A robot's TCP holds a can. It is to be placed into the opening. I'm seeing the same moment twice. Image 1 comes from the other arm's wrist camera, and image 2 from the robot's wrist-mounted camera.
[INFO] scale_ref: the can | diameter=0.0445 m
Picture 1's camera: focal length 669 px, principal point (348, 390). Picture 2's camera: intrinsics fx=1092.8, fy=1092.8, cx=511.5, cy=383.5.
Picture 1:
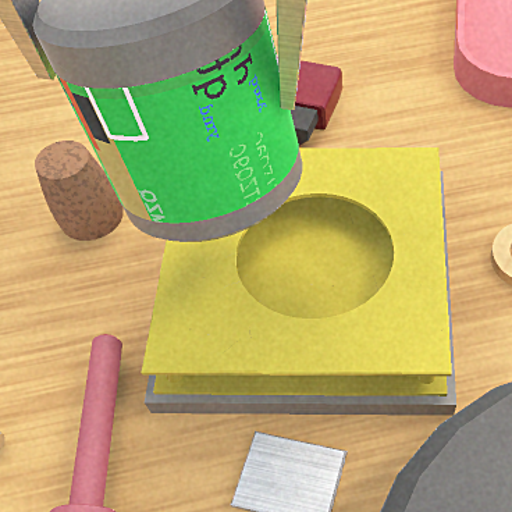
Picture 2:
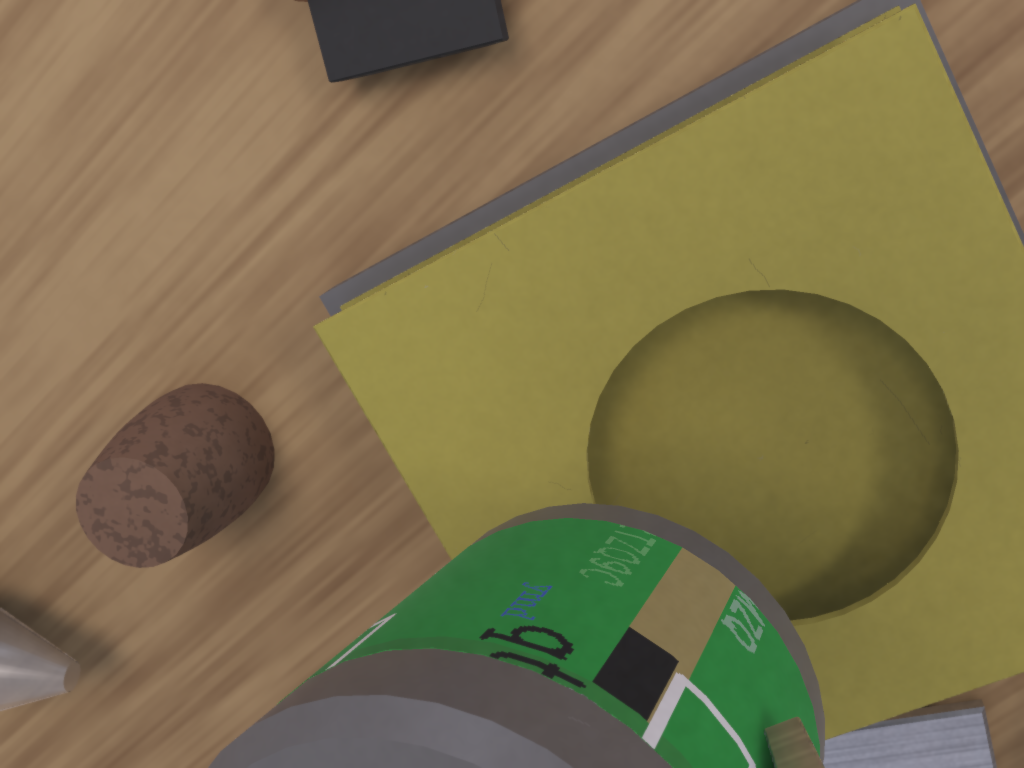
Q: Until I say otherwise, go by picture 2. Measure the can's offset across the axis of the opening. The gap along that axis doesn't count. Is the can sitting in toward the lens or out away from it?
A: out
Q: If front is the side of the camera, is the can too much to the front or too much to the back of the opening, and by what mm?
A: Too much to the back, 14.8 mm.
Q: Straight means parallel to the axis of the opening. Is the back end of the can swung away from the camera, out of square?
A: No
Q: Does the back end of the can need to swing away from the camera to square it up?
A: Yes
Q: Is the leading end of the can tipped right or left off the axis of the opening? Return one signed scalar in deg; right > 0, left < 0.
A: +12
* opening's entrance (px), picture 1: (314, 252)
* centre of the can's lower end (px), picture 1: (216, 188)
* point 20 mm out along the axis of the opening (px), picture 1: (309, 203)
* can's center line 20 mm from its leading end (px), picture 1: (188, 112)
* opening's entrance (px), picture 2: (766, 466)
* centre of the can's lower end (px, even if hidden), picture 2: (612, 697)
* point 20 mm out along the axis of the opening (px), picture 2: (775, 534)
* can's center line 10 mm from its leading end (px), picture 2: (584, 743)
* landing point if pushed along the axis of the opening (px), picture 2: (632, 564)
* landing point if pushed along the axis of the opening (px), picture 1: (237, 267)
